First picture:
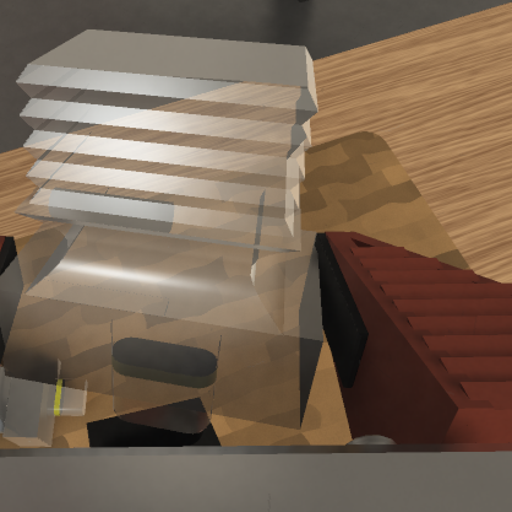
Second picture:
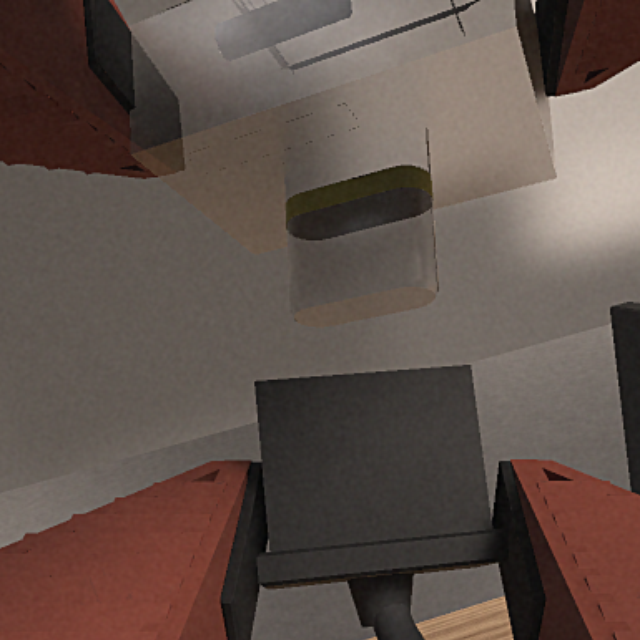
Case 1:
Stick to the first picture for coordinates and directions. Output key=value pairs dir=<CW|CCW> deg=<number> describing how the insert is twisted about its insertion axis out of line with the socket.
dir=CW deg=27
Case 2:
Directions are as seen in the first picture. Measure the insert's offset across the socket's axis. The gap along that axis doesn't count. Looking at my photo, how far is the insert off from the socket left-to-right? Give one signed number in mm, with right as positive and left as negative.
+2.0 mm
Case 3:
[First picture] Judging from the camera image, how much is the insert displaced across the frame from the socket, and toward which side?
2.0 mm toward the right
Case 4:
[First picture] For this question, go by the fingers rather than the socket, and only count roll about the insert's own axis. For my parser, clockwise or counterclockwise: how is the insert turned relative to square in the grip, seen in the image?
clockwise
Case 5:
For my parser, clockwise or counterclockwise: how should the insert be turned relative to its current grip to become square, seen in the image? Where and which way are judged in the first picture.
counterclockwise
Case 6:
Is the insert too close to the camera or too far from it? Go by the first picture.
Too close
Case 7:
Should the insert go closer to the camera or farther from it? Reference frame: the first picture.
Farther
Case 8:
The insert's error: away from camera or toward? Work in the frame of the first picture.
Toward the camera.
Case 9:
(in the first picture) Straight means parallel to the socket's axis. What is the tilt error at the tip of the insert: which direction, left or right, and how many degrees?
Left, 3°
